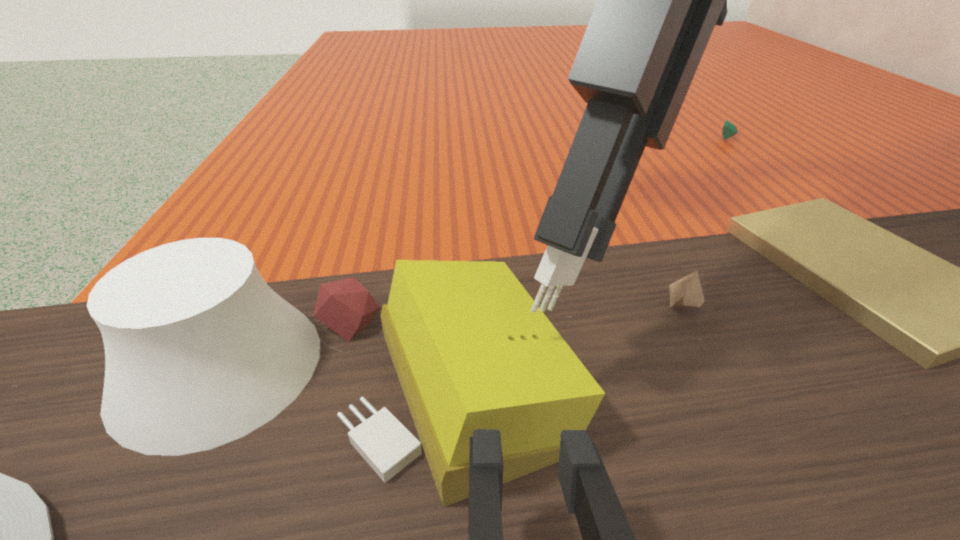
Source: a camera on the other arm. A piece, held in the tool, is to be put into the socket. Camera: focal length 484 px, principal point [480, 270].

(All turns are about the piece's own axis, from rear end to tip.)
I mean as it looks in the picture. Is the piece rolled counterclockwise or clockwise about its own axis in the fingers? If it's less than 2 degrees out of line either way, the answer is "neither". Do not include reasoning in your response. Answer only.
clockwise
